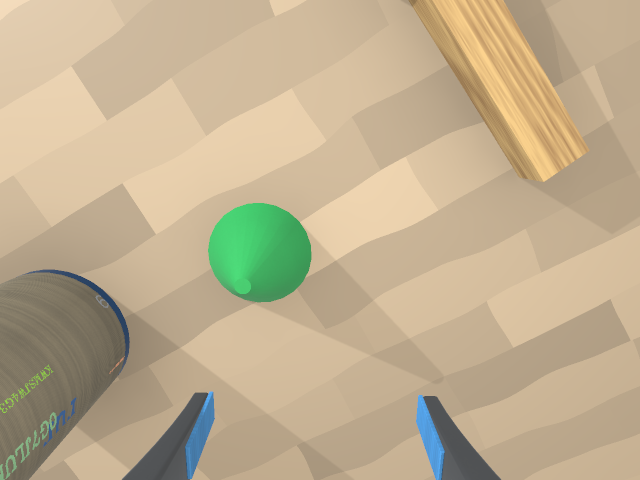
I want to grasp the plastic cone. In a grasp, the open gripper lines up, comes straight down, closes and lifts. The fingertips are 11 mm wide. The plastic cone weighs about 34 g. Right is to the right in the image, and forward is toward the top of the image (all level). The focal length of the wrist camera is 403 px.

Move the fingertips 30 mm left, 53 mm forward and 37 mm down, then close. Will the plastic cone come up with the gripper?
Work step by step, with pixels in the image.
Open fingertips: [157, 239] and [332, 242]
Their height above the table: 30 mm
Way in: clear.
The fingers overlap it by 6 mm from their tips.
They only catch its edge, so the first finger pushes it aside.
Answer: No.
